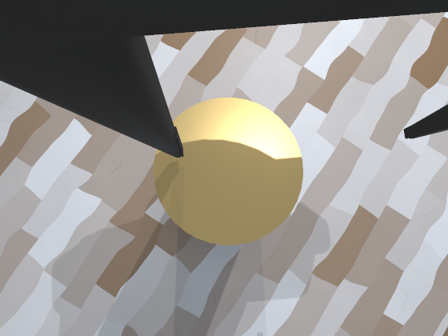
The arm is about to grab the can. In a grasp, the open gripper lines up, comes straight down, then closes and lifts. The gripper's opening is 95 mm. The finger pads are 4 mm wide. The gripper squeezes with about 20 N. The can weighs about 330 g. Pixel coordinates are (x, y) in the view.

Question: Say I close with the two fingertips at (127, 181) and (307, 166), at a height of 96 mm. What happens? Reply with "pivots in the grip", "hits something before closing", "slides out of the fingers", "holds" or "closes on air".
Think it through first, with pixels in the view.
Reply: Way in: clear.
The fingers overlap it by 26 mm from their tips.
Width at the pads: 65 mm
Once gripped, the pads press on it head-on.
Weight: about 330 g
Center of mass: (221, 185), 2 mm horizontally from the middle of where it's gripped
The pads can hold that.
Answer: holds
